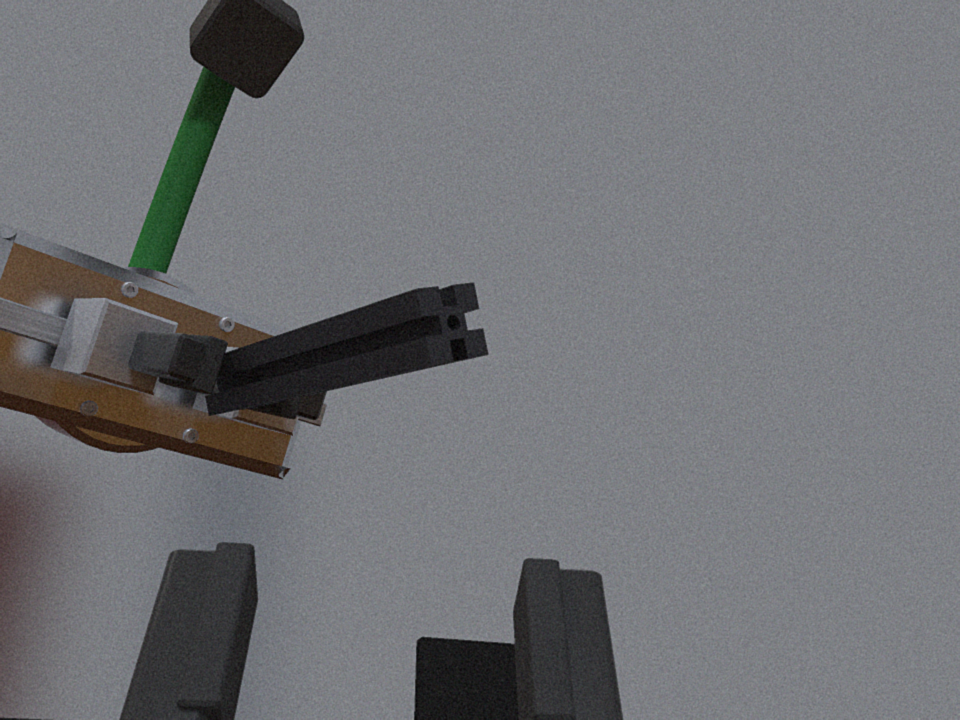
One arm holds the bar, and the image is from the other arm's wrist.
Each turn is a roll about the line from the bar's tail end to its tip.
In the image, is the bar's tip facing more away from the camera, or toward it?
toward

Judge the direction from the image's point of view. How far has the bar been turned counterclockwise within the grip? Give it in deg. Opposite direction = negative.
+25.5
